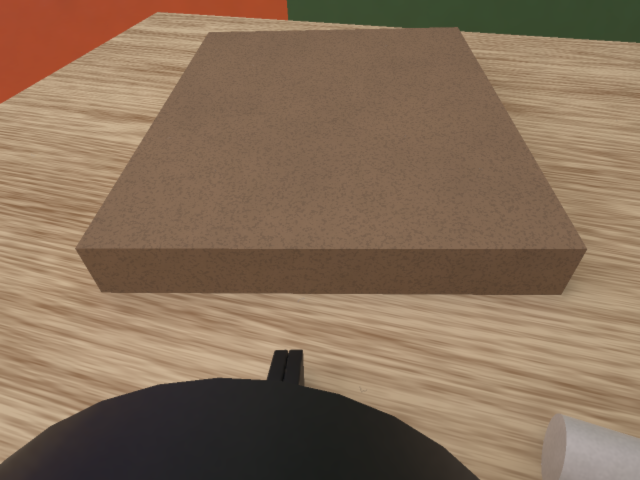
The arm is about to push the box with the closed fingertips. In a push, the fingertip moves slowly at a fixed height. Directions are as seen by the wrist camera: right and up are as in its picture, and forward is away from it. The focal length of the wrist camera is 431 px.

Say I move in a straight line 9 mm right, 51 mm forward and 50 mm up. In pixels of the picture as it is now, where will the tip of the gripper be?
(322, 200)

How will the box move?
It slides along with almost no turn.
